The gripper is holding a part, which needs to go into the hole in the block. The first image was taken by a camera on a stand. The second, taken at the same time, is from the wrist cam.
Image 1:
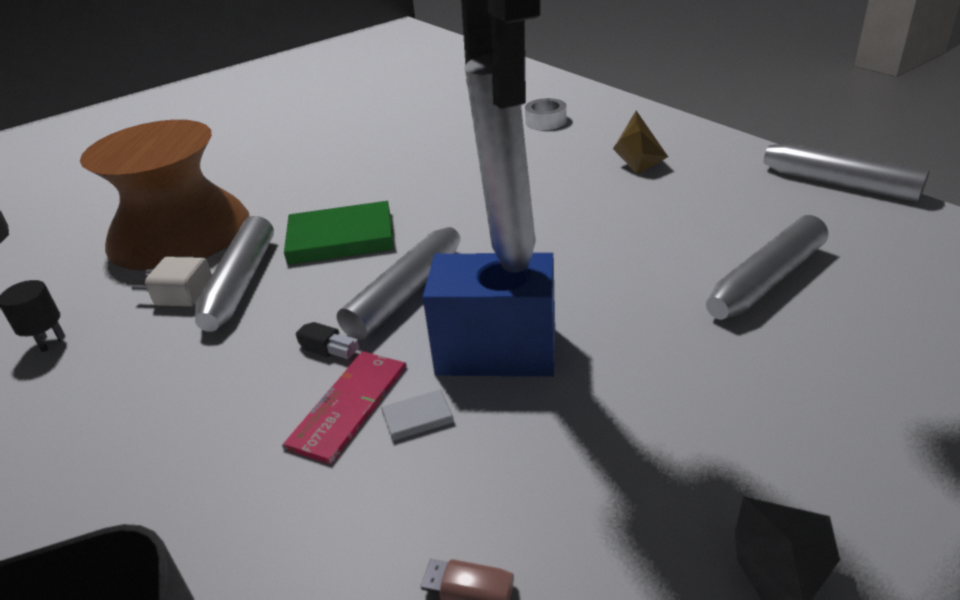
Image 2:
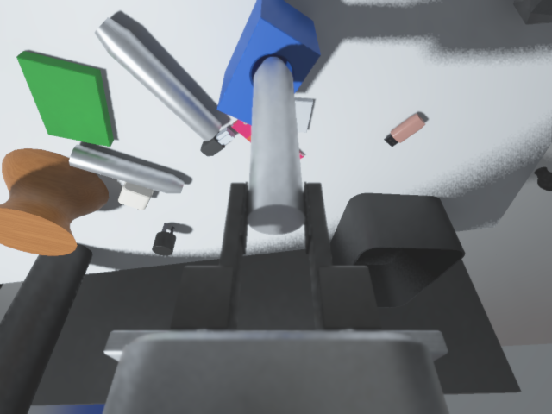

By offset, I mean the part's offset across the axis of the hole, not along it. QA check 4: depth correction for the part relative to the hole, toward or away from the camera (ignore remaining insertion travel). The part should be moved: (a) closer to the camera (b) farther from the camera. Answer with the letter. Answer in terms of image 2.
b
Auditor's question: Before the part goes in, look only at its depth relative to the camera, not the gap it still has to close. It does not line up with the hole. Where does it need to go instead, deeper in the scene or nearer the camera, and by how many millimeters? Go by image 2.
Deeper in the scene, 7.8 mm
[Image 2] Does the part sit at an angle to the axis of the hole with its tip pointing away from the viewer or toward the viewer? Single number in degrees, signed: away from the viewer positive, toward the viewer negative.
-4
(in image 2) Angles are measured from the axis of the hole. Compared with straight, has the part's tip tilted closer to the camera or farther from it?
Closer to the camera.
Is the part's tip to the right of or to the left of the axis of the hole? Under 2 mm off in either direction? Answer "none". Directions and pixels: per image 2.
none
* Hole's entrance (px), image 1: (503, 275)
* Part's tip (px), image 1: (516, 264)
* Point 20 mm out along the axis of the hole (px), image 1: (501, 244)
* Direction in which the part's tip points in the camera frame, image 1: [0.13, 0.77, 0.62]
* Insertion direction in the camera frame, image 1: [0.08, 0.80, 0.59]
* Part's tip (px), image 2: (273, 68)
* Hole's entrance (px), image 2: (272, 76)
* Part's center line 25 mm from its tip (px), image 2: (273, 92)
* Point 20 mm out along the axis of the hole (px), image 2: (271, 92)
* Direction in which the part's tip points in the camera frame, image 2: [-0.02, -0.83, 0.56]
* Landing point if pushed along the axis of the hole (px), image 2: (273, 64)
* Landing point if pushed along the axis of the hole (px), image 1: (516, 271)
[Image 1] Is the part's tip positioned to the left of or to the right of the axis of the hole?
Right
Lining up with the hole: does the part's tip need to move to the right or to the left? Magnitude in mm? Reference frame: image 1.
7.5 mm left
